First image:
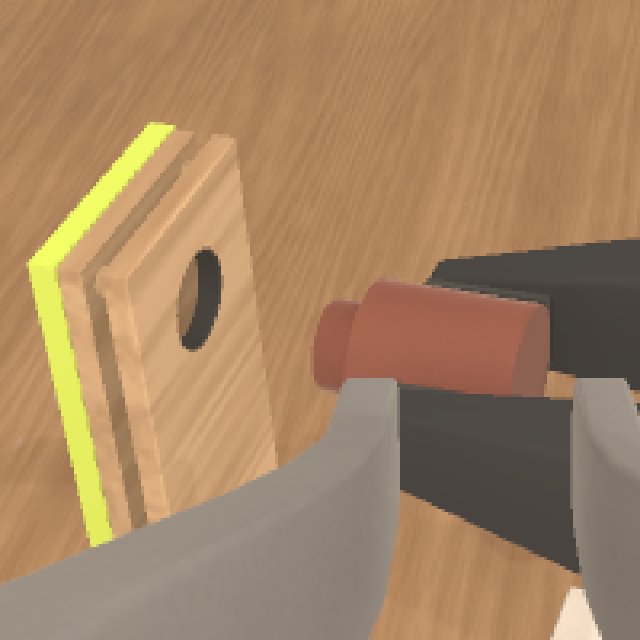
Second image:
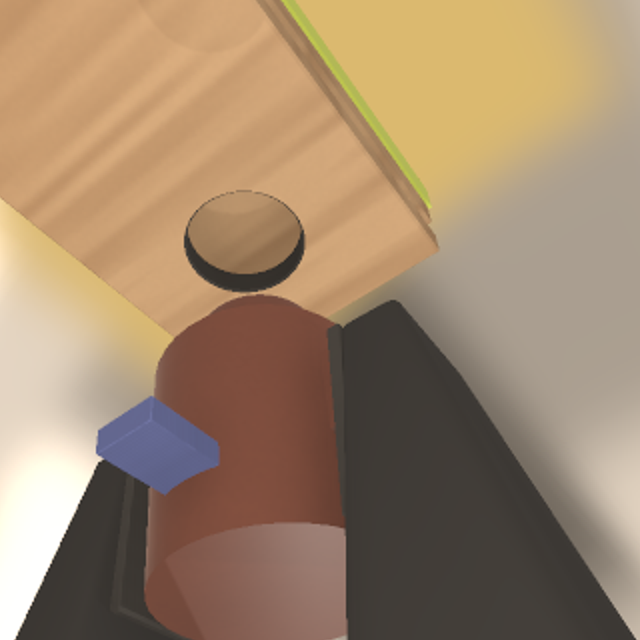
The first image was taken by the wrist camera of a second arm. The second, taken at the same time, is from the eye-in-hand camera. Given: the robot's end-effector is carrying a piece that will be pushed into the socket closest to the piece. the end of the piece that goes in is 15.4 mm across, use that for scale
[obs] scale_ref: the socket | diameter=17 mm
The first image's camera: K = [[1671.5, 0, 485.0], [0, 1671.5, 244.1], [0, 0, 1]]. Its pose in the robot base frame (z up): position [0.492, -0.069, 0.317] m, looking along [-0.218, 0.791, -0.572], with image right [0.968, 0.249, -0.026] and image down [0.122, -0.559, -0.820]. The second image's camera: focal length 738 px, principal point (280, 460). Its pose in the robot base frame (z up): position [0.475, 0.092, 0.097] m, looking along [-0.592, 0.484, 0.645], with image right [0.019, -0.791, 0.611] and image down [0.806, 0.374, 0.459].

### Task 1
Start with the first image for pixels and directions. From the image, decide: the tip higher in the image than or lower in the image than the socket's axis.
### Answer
Lower
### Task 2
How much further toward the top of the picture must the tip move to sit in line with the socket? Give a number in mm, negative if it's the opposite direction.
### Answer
4
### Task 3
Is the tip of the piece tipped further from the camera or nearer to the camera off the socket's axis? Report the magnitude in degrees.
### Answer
Further, 1 deg
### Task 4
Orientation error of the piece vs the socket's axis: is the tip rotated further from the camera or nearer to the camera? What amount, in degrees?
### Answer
Further, 1 deg
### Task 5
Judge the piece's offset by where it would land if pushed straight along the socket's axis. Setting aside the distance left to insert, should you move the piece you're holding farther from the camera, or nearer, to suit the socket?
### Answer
Farther
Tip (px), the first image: (329, 343)
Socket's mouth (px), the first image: (199, 299)
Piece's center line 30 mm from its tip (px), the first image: (503, 375)
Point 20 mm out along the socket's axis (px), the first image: (311, 317)
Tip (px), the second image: (258, 342)
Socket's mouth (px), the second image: (244, 245)
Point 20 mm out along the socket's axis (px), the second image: (247, 340)
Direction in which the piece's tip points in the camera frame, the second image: [-0.07, -0.78, 0.62]
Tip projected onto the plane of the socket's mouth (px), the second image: (253, 222)
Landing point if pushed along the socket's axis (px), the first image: (193, 321)
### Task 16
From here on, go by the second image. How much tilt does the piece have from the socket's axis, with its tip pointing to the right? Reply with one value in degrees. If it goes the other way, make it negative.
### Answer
-1
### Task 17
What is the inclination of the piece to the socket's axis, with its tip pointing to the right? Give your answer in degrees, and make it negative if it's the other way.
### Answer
-1
